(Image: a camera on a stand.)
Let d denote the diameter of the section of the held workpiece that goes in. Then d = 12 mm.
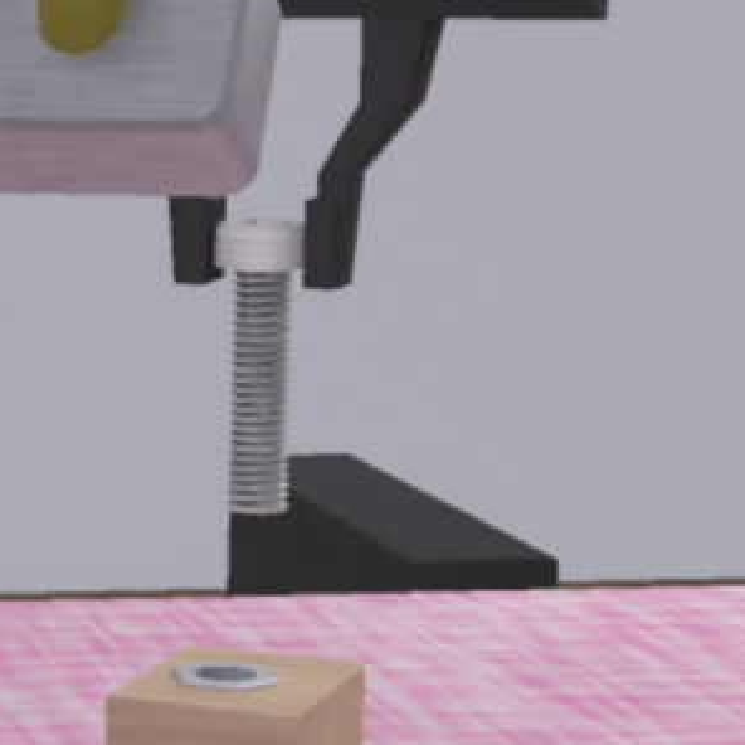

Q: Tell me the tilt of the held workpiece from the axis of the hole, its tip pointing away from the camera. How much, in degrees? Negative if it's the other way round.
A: 0

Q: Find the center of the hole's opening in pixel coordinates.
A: (225, 673)

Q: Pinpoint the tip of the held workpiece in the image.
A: (257, 509)

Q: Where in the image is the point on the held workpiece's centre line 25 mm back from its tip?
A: (260, 382)

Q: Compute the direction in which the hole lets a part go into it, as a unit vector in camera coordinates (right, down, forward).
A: [0.00, 0.99, 0.15]

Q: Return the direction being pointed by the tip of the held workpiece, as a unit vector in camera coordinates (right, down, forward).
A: [0.00, 0.99, 0.15]

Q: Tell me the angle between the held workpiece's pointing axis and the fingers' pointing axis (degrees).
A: 0

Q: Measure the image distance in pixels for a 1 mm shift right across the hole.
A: 5.1

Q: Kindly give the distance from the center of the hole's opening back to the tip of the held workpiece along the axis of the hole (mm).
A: 33.1

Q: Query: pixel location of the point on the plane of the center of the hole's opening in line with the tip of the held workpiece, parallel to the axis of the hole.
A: (252, 675)

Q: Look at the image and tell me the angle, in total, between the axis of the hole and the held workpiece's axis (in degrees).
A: 0
